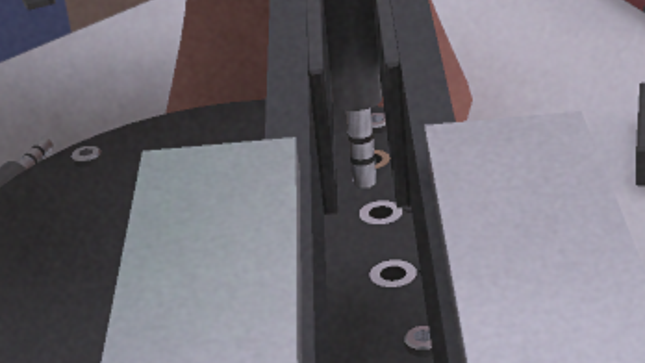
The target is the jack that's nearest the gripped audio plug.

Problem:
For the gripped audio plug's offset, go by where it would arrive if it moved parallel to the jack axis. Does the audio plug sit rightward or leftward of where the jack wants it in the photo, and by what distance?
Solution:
Leftward, 3.0 mm
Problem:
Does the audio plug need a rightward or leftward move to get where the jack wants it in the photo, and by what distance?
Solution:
Rightward, 3.0 mm
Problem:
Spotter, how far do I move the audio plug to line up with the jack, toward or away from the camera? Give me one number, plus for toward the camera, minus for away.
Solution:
-1.4 mm
